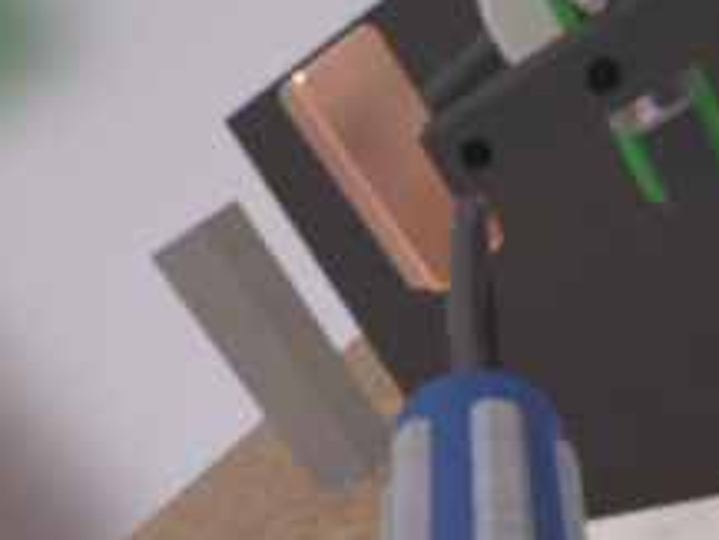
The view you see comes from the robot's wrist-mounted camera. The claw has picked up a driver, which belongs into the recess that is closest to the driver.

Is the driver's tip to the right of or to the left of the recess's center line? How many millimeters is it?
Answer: Right, 1 mm
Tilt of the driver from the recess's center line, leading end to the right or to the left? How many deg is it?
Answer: Left, 5.4 degrees
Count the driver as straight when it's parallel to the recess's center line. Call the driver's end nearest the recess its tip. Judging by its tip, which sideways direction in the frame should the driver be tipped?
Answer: Right
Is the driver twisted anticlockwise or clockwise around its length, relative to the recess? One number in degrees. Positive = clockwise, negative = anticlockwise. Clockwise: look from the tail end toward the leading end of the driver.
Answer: 21.2
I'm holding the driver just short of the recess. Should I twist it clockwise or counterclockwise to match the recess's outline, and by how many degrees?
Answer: Counterclockwise, 21.2 degrees.
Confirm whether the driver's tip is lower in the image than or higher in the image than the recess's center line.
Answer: Lower
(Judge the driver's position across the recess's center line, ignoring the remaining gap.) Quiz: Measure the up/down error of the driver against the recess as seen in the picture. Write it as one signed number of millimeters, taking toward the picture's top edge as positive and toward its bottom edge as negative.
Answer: -2 mm
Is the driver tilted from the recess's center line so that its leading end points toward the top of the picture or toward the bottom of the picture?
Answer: Up
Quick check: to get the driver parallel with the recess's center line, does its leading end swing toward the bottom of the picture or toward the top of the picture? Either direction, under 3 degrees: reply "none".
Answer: Down
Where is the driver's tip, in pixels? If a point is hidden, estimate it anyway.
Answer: [467, 211]
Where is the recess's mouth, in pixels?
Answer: [476, 155]
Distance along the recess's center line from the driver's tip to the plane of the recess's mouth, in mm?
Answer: Unclear when looking along the axis: roughly 16 to 38 mm. A side view would help.
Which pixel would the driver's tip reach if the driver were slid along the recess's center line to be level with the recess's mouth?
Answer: [480, 164]
